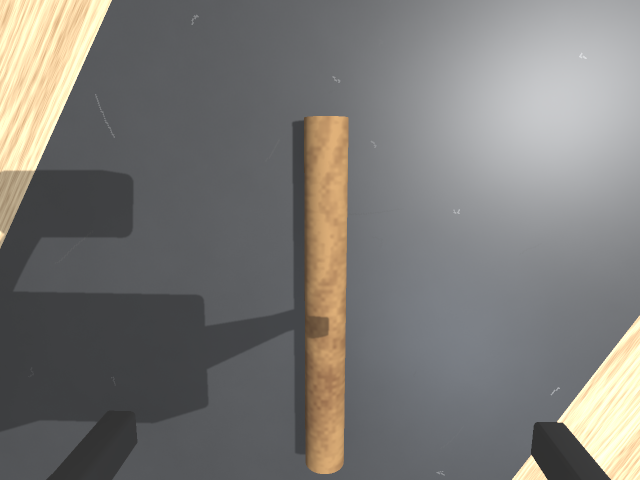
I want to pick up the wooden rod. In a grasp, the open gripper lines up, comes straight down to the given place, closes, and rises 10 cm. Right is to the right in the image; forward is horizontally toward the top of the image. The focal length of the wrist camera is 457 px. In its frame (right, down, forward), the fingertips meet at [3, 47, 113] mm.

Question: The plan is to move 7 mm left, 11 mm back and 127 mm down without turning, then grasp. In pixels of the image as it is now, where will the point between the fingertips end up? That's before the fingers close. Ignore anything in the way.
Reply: [319, 304]

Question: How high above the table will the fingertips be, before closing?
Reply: 10 mm

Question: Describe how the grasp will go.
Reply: It's held firmly, and lifts cleanly.

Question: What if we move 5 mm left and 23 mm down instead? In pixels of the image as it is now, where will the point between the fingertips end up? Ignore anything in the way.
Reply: [316, 385]

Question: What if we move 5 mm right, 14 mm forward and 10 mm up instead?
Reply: [354, 402]
